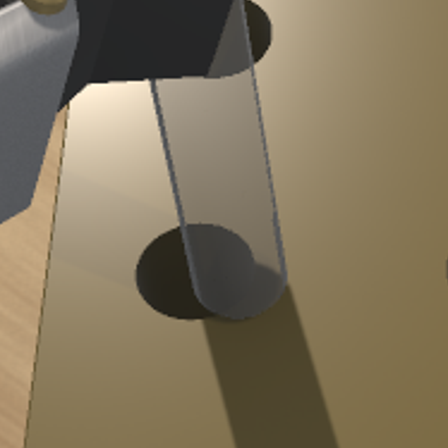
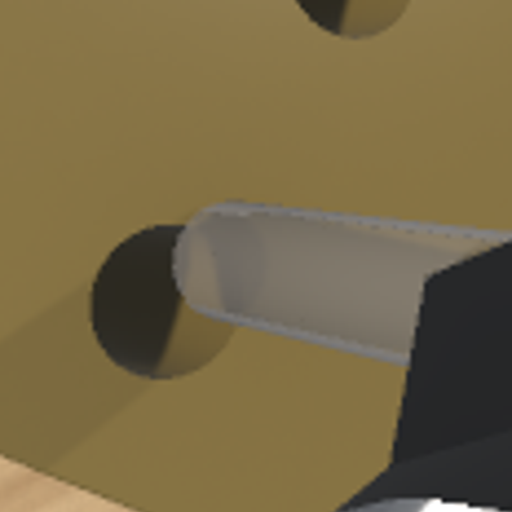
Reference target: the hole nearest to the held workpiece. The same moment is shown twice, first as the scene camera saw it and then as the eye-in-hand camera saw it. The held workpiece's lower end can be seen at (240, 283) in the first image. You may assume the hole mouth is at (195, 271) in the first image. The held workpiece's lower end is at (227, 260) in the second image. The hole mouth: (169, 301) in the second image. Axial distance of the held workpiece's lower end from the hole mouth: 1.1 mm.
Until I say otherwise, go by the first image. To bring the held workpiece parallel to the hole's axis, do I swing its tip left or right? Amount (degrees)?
0°
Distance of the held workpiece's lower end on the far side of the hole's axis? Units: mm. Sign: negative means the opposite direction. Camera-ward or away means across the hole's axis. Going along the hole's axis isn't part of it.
-4.1
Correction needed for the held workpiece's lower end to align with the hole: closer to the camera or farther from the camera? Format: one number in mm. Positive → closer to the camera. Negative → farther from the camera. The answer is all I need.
-4.1
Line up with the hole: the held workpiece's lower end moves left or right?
Left
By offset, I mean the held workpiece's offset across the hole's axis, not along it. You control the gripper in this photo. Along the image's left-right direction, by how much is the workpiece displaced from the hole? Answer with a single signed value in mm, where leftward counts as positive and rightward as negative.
-5.4 mm
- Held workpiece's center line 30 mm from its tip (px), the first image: (213, 138)
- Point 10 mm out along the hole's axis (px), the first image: (185, 225)
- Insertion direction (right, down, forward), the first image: [0.01, 0.57, 0.82]
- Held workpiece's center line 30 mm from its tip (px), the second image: (381, 287)
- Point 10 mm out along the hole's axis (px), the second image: (213, 312)
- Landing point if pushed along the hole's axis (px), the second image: (222, 259)
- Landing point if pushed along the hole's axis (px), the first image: (241, 288)
